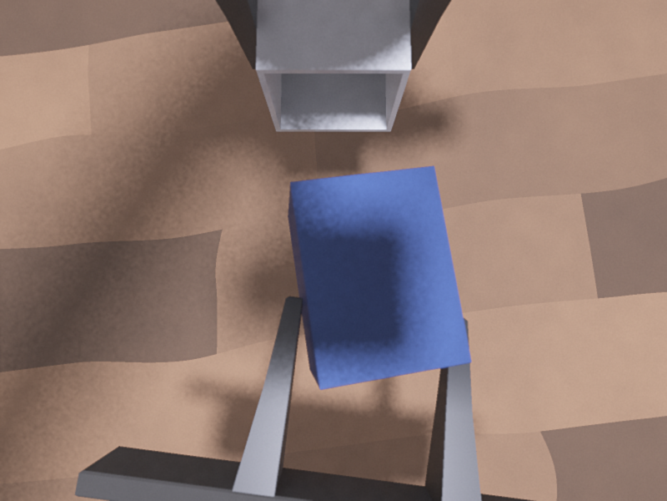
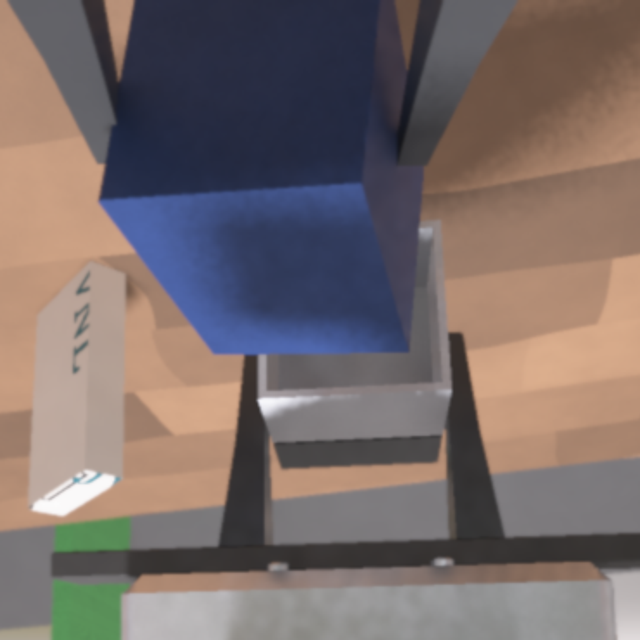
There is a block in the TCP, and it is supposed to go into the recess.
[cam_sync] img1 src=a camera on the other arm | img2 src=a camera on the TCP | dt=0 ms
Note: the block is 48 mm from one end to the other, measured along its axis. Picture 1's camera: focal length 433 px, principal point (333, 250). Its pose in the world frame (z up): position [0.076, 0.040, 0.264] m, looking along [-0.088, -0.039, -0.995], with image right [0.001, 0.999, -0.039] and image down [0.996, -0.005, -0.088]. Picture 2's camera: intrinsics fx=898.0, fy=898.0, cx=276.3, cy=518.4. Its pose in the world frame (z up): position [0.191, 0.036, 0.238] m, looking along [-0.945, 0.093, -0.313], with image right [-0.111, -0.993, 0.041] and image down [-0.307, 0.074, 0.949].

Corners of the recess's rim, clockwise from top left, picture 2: (265, 238), (433, 227), (442, 382), (266, 391)
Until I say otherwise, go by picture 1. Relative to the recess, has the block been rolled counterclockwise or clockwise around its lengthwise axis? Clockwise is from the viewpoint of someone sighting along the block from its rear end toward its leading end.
Clockwise
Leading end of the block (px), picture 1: (351, 193)
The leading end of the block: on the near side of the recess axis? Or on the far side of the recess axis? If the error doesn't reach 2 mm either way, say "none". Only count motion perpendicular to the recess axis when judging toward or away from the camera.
Near side
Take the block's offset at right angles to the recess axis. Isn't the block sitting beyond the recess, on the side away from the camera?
No
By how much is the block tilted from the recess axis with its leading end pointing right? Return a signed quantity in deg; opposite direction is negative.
-9
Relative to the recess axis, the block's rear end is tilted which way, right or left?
Right
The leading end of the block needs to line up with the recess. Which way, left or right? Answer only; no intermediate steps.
Left
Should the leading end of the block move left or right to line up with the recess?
Left
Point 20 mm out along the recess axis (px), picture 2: (347, 257)
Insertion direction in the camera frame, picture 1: [0.00, -0.99, 0.13]
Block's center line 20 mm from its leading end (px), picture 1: (363, 263)
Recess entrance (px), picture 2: (351, 308)
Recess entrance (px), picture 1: (333, 105)
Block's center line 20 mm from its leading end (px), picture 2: (292, 199)
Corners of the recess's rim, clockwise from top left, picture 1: (263, 73), (403, 73), (386, 129), (280, 129)
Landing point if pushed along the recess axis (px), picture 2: (327, 338)
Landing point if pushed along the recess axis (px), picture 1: (351, 94)
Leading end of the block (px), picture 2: (318, 263)
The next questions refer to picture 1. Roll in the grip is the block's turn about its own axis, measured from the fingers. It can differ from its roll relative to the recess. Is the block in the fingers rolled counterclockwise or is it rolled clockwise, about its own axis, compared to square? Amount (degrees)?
7° clockwise
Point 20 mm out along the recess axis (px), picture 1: (333, 168)
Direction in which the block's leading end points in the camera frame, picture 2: [0.26, 0.26, 0.93]
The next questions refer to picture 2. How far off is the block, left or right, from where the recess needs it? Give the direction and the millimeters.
5.6 mm left
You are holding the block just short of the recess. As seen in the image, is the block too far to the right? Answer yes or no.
No
